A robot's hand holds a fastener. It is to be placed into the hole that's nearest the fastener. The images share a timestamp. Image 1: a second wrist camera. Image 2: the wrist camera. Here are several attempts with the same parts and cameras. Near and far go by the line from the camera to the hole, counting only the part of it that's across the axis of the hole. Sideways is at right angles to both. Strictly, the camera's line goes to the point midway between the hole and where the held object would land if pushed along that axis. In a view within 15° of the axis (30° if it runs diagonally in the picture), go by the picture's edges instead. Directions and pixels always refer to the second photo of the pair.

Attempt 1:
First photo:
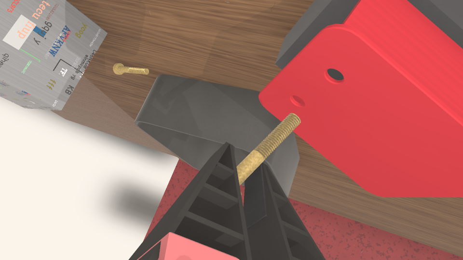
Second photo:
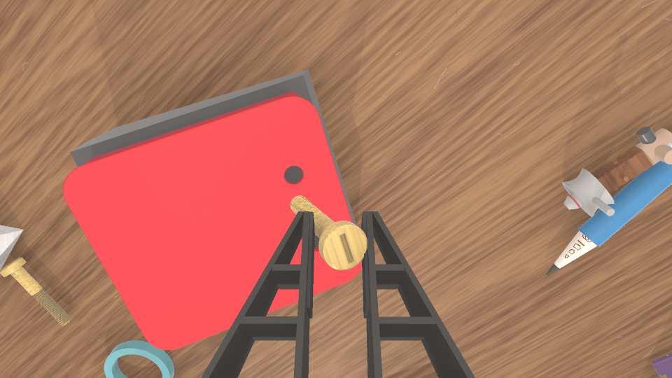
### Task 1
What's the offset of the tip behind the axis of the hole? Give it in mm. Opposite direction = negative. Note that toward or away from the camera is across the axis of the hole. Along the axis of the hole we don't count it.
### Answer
6
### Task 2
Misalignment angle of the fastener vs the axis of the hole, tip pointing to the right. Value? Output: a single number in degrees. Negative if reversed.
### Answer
-9
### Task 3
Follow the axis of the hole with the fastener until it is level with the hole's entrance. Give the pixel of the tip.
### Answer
(294, 193)

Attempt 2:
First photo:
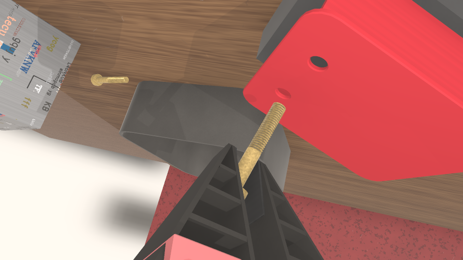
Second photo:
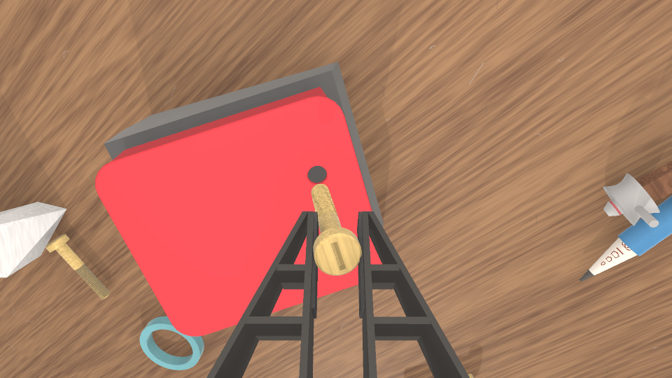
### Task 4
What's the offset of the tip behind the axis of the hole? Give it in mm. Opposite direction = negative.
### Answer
3
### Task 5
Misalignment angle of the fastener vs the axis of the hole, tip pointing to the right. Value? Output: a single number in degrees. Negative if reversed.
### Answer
-1
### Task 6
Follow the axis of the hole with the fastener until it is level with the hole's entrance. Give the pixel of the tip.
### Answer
(317, 183)

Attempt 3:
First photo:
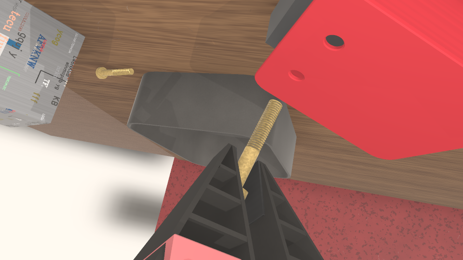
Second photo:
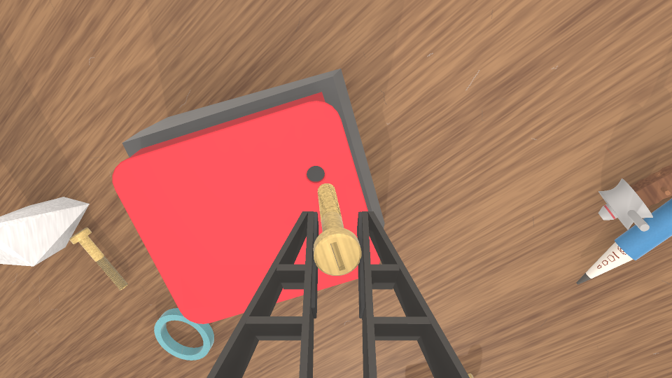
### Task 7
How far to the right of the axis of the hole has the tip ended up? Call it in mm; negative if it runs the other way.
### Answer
3
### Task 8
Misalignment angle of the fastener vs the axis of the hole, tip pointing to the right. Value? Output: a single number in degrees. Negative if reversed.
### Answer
0
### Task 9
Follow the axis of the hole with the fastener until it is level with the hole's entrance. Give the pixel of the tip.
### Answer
(323, 174)
